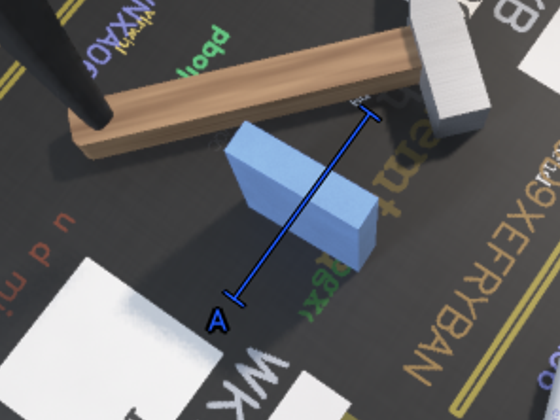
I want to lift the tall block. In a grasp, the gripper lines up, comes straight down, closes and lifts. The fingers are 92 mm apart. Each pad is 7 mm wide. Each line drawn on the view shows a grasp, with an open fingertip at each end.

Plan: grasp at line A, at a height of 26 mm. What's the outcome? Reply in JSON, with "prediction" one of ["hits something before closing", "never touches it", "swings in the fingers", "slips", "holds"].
{"prediction": "holds"}
